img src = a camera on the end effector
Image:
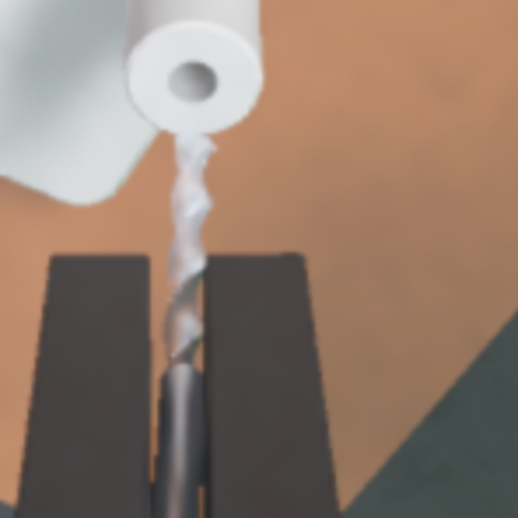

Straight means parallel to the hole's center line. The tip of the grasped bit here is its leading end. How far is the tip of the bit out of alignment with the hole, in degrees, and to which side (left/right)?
2 degrees, right

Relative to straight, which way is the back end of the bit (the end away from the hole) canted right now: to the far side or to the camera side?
Camera side

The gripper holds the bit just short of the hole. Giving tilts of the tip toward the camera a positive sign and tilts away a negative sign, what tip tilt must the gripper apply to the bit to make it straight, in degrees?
+4°

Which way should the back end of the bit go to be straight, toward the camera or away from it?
Away from the camera, by 4°.

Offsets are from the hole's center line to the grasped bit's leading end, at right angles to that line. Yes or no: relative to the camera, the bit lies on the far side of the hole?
Yes

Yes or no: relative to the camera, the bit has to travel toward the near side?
Yes

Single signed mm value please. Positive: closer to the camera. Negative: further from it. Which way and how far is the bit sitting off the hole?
-5
